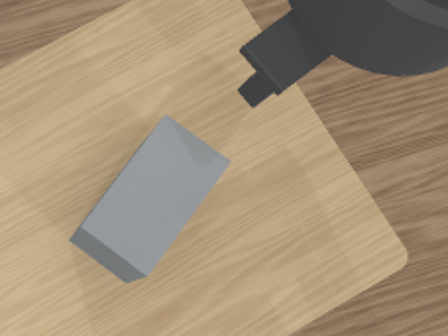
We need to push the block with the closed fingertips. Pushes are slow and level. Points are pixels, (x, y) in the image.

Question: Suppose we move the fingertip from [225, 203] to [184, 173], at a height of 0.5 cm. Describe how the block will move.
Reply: It slides, and turns counterclockwise by about 20° (seen from above).
